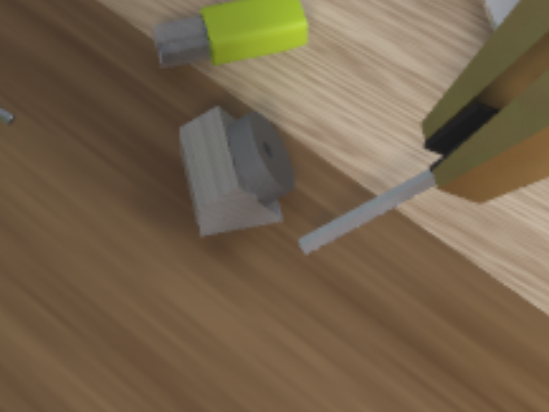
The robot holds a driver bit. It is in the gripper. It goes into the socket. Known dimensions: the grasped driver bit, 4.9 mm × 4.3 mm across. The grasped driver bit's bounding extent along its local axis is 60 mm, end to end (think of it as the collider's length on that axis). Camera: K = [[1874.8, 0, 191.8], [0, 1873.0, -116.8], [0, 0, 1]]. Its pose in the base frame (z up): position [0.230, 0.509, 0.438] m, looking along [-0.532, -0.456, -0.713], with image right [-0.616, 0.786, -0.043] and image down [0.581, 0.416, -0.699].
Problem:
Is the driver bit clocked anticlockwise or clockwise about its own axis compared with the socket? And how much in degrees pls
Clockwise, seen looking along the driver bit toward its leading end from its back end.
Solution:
Can't tell exactly from this view: probably between 17.0° clockwise and 44.0° anticlockwise. A closer look or another angle would help.
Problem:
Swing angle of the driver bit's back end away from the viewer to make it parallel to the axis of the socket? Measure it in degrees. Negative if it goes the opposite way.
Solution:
0.0
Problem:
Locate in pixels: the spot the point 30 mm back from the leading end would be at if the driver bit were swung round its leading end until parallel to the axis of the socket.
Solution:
[399, 194]
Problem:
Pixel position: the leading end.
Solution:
[302, 247]
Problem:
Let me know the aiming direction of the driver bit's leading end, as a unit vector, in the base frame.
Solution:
[0.64, -0.56, -0.52]
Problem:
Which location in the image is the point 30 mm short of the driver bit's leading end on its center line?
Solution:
[399, 194]
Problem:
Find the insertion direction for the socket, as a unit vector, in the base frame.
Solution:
[0.64, -0.56, -0.52]
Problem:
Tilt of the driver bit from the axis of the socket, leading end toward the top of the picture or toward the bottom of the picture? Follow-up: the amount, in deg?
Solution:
0.0°
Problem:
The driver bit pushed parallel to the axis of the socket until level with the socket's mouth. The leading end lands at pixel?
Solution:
[297, 249]
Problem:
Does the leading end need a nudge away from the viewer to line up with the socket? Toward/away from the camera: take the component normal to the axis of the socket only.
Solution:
yes
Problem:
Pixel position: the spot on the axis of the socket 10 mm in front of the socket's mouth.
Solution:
[298, 132]
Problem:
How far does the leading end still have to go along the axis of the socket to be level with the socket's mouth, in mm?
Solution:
1.7 mm
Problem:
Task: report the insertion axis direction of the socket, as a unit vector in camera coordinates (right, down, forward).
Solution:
[-0.81, 0.51, 0.29]
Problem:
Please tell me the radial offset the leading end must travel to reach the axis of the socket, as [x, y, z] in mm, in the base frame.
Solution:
[-20.7, -24.8, 1.0]
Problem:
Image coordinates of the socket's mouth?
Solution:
[268, 149]
